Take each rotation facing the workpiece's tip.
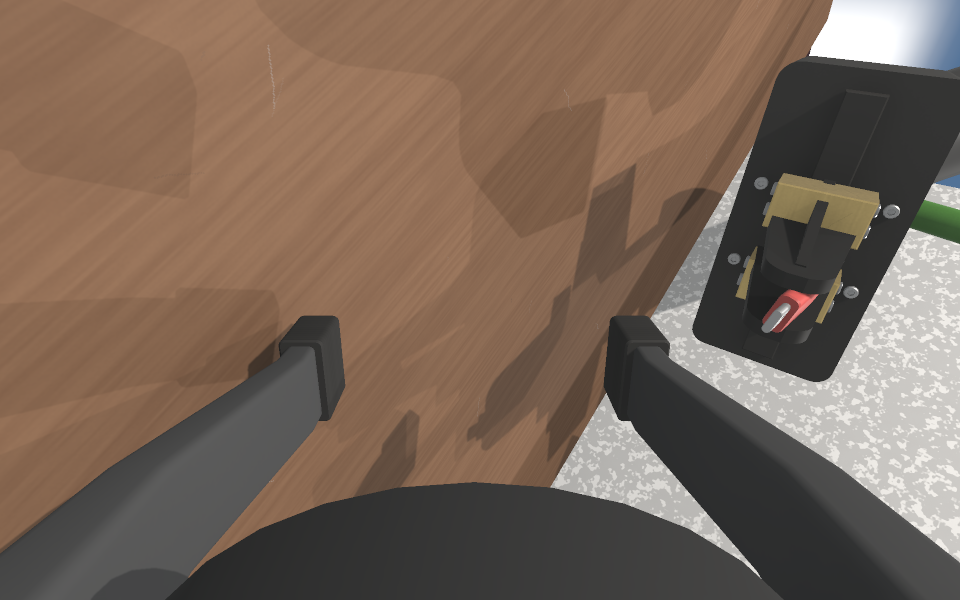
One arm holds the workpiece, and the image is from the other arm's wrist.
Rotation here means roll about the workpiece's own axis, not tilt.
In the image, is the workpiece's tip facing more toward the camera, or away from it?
toward
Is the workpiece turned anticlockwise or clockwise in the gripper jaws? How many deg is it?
clockwise, 12 degrees
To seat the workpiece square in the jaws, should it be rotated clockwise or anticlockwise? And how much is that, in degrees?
anticlockwise, 12 degrees
